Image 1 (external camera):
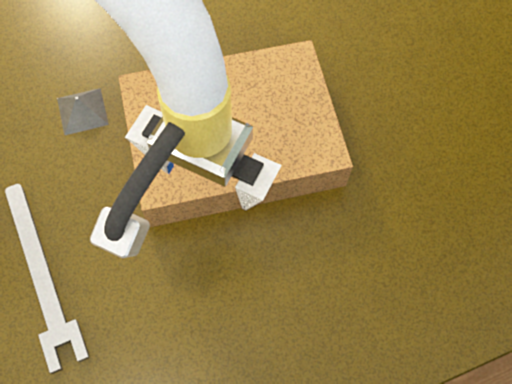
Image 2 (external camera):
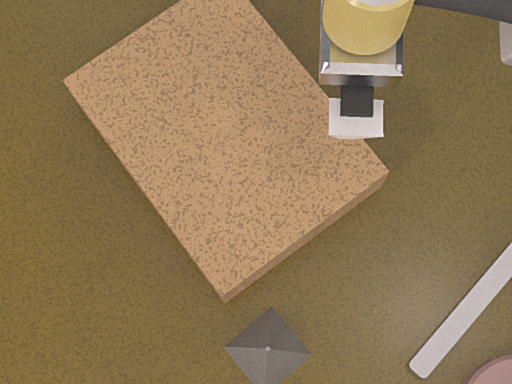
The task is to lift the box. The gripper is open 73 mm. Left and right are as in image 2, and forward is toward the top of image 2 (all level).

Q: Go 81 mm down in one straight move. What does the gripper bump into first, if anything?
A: The box
